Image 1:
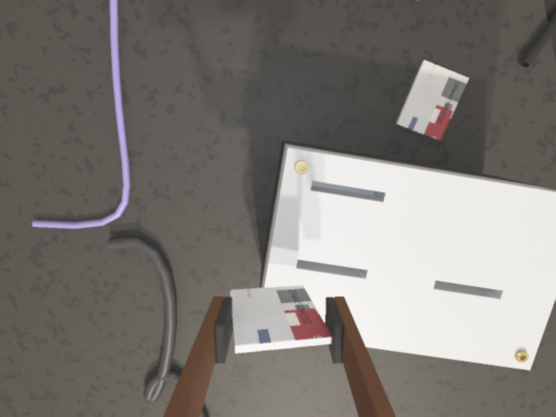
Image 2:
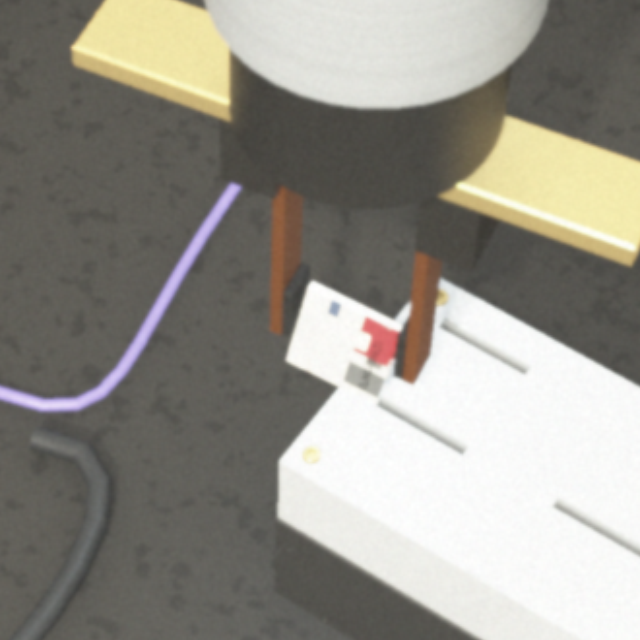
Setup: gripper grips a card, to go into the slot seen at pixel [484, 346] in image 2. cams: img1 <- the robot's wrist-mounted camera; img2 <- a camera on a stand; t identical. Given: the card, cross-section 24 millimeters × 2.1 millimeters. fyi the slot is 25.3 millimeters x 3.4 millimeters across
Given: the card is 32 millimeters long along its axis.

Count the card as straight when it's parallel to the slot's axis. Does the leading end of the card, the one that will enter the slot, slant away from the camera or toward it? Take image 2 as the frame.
away
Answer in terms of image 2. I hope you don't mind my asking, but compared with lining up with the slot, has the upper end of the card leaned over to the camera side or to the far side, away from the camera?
Camera side
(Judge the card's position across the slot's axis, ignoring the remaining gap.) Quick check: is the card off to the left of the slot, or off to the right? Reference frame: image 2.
It's off to the left.
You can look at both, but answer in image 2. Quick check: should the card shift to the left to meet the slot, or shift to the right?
It should shift to the right.
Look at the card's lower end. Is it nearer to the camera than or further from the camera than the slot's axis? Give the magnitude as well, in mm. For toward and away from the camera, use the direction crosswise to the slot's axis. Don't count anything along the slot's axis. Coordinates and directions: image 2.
Nearer, 21 mm
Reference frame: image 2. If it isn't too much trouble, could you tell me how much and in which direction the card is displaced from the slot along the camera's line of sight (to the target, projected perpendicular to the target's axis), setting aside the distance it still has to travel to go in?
21 mm toward the camera
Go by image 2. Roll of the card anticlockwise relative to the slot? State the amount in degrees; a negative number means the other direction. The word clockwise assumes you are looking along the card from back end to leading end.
9.3
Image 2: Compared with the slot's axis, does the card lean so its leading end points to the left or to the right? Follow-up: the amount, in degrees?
Left, 8.6°
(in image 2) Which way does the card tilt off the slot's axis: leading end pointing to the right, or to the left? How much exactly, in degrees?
Left, 8.6°
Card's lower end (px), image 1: (267, 290)
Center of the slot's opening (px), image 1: (348, 191)
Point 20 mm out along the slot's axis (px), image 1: (362, 203)
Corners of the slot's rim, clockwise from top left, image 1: (312, 180), (385, 192), (383, 202), (310, 190)
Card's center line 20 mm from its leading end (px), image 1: (276, 320)
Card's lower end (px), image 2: (332, 379)
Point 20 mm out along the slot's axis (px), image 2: (492, 298)
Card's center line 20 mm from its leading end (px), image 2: (347, 335)
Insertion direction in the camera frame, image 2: [0.03, 0.47, 0.88]
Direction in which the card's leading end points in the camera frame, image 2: [-0.12, 0.43, 0.90]
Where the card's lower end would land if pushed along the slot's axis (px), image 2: (331, 401)
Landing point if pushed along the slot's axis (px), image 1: (267, 278)
